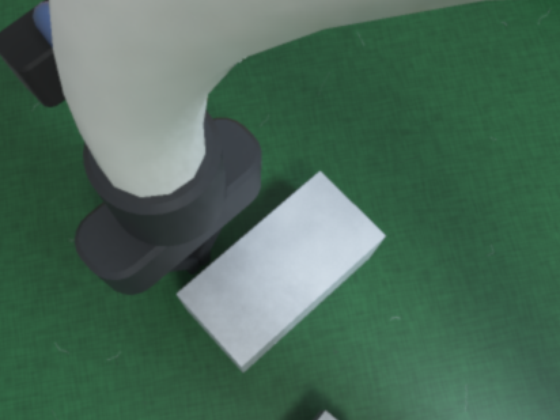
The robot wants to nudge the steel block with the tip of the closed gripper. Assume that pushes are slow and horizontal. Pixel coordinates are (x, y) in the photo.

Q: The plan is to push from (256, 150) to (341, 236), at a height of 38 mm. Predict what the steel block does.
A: It slides, and turns clockwise by about 30° (seen from above).
